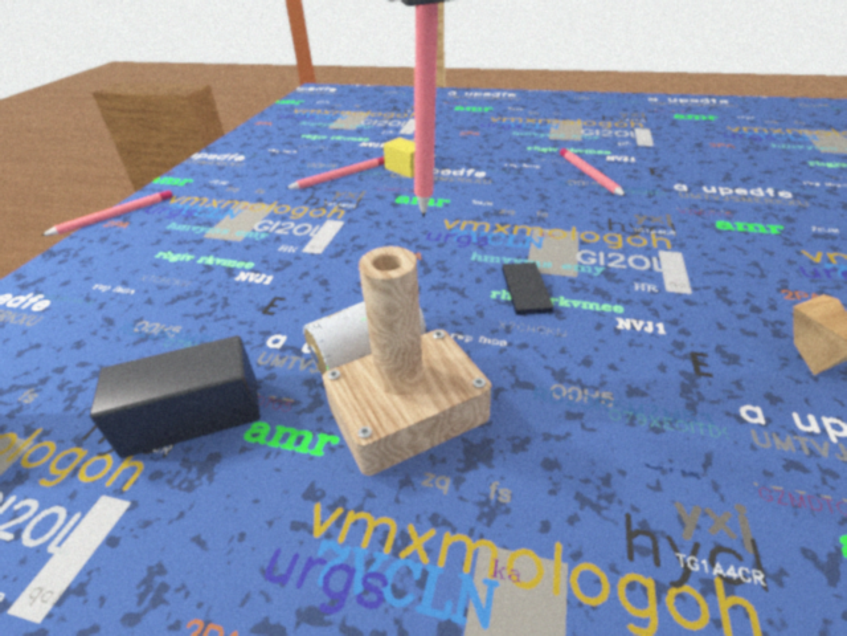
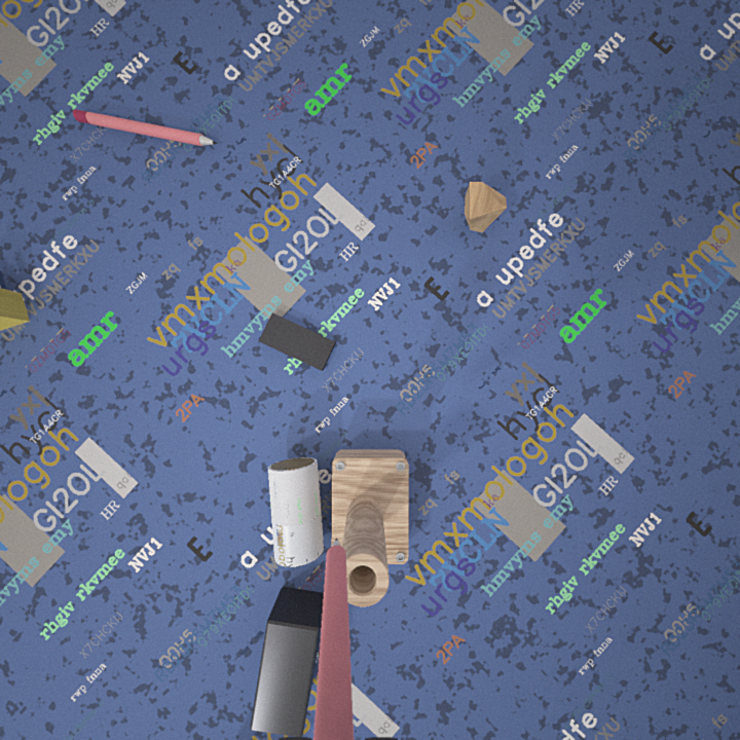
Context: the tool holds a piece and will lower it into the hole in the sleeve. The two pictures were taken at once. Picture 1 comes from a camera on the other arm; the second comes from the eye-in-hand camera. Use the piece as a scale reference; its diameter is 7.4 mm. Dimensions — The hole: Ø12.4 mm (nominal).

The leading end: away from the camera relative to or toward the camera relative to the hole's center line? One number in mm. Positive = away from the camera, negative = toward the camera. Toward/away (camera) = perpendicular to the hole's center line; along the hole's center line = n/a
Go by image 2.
-21
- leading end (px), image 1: (423, 217)
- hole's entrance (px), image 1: (387, 261)
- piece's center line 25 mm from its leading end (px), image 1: (424, 162)
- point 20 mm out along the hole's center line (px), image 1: (383, 217)
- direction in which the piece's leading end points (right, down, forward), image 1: [-0.01, 0.71, 0.70]
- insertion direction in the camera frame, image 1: [0.04, 0.77, 0.64]
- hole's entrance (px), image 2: (362, 580)
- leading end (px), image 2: (336, 539)
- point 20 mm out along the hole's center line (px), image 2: (361, 615)
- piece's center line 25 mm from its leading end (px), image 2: (336, 577)
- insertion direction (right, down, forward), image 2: [0.00, 0.03, 1.00]
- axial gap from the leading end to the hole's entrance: 9 mm
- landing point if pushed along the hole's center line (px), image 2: (338, 528)
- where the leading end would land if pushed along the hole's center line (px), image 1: (424, 234)
